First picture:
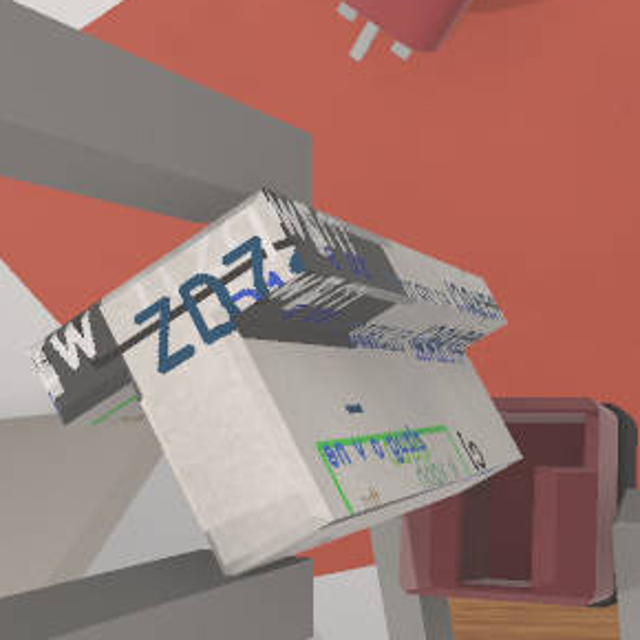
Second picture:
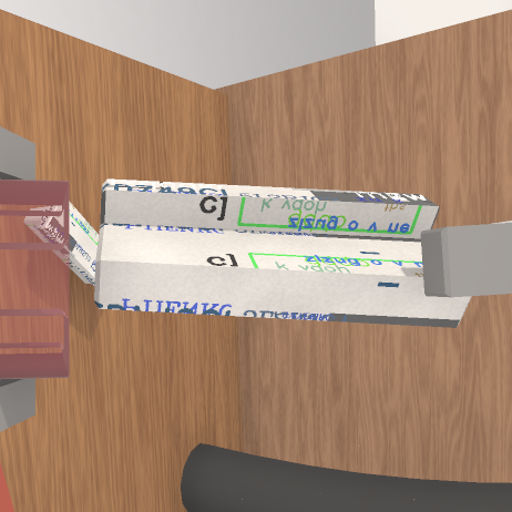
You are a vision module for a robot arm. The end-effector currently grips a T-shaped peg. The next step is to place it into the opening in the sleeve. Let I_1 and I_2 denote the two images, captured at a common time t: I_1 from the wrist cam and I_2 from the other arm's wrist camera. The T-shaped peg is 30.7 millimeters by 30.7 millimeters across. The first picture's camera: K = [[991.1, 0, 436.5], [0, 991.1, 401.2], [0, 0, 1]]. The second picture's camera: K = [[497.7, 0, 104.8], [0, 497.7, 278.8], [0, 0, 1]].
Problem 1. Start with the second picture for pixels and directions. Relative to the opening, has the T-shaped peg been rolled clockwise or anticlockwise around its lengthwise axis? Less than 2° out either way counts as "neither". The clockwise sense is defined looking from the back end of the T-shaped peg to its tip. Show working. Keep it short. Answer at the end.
Across its tip, its midline runs from (96, 302) to (99, 202)
Matched to the opening, that would run from (95, 310) to (100, 200)
So it's rolled about 29° anticlockwise
Answer: anticlockwise
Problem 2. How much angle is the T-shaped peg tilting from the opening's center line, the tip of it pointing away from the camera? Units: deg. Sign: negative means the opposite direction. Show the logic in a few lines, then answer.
Tip at (98, 255)
50 mm back along its center line: (294, 265)
If it were straight, that would be at (283, 256)
The difference has a component of 13.2 px nearer to the camera
At about 1.88 px/mm, that's 13.2 / 1.88 = 7.0 mm
Its back end leans asin(7.0 / 50) = 8° that way, so its tip points further from the camera
Answer: 8
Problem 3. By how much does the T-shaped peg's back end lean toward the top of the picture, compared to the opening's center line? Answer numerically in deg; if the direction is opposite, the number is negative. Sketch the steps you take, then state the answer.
Tip at (98, 255)
50 mm back along its center line: (294, 265)
If it were straight, that would be at (283, 256)
The difference has a component of 9.4 px toward the bottom of the picture
At about 3.84 px/mm, that's 9.4 / 3.84 = 2.4 mm
Its back end leans asin(2.4 / 50) = 3° that way, so its tip points toward the top of the picture
Answer: -3
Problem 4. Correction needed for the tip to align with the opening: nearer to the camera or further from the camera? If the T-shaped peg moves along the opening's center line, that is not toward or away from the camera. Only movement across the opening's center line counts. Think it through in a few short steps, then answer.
The second picture: tip at (98, 255), opening at (64, 279)
The first picture: tip at (452, 398), opening at (496, 497)
Let g be the gap along the axis, d the offset away from the second picture's camera, and s the offset downward in the second picture
s ≈ -5.7 mm
In the second picture it looks 8.4 mm out along the axis: 1.0 g - 0.04 d = 8.4
In the first picture it looks -16.5 mm across the axis (down is positive): -0.99 d - 0.11 s = -16.5
Solving: g = 9.1 mm, d = 17.3 mm
Answer: nearer
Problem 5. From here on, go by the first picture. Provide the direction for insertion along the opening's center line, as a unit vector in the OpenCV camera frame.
[0.34, 0.12, 0.93]
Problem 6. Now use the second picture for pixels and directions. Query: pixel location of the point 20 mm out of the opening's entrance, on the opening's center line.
(154, 279)
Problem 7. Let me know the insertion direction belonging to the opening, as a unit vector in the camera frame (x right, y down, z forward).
[-0.99, 0.00, -0.12]
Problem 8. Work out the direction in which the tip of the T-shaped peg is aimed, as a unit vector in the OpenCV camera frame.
[-1.00, -0.05, 0.02]
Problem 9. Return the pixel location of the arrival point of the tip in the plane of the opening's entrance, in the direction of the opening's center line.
(62, 255)
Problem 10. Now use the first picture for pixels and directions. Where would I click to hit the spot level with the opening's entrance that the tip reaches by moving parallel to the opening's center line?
(468, 404)
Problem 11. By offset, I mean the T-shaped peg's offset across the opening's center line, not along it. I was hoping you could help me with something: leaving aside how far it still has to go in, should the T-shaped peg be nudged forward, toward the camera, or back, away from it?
forward
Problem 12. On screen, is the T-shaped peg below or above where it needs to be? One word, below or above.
above
